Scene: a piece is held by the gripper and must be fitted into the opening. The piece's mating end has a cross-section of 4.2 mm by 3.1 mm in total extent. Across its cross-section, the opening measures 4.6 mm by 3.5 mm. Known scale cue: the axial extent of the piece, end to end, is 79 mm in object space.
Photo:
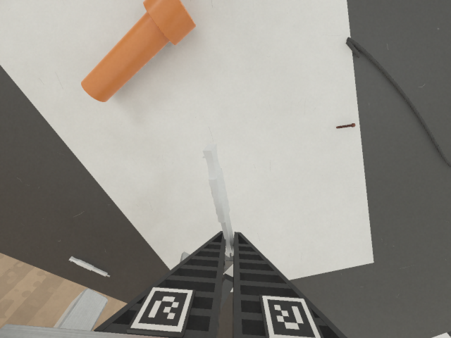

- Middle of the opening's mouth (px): x=232, y=253
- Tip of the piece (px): x=232, y=253
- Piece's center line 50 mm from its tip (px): x=220, y=195
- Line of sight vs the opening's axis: 34 degrees
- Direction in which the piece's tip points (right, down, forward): [0.15, 0.86, 0.48]
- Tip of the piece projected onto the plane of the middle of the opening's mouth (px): x=232, y=257
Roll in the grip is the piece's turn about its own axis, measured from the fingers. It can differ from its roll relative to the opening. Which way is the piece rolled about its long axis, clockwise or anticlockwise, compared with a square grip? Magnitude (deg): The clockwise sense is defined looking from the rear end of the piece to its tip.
Unclear from this view: somewhere between 48 degrees clockwise and 5 degrees clockwise. A closer look or another angle would help.
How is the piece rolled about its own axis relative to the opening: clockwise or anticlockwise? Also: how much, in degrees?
Unclear from this view: probably between 17 degrees clockwise and 26 degrees anticlockwise. I'd look again from closer, or from another side.
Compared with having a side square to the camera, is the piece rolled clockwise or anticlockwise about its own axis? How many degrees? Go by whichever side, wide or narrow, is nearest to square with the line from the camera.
Hard to tell from this view: probably between 62 degrees clockwise and 19 degrees clockwise. I'd look again from closer, or from another side.
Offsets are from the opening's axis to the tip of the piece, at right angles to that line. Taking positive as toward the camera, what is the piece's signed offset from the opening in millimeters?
+3.0 mm
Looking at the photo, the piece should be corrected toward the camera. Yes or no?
No
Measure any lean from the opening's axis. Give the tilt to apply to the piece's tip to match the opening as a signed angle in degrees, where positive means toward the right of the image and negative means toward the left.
-11°
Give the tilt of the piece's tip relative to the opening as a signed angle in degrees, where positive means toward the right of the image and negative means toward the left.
+11°
